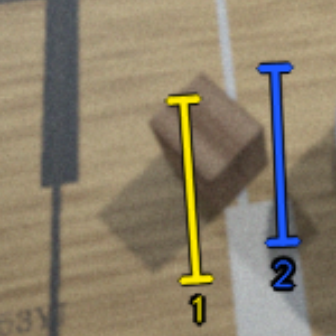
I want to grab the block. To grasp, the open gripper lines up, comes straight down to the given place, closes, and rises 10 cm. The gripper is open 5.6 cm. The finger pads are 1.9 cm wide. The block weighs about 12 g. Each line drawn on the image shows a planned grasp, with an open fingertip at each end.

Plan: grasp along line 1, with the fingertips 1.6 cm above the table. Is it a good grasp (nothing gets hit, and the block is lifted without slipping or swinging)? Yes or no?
No
